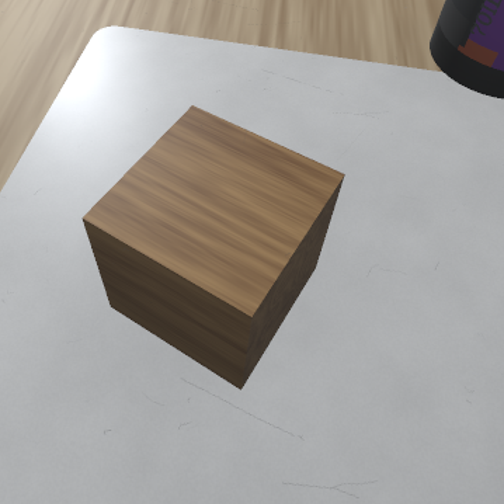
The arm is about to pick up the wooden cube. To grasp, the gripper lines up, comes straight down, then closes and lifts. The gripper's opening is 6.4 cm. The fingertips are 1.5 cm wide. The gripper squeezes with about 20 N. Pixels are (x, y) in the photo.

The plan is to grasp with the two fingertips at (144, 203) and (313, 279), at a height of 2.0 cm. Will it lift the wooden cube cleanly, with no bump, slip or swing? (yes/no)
yes
